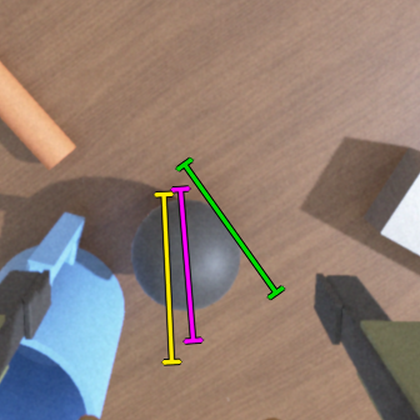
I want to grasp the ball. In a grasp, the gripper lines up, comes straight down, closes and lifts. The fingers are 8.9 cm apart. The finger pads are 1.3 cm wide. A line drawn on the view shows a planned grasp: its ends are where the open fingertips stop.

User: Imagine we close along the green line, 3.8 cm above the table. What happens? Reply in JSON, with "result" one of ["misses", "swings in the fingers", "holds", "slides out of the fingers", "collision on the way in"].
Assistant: {"result": "slides out of the fingers"}
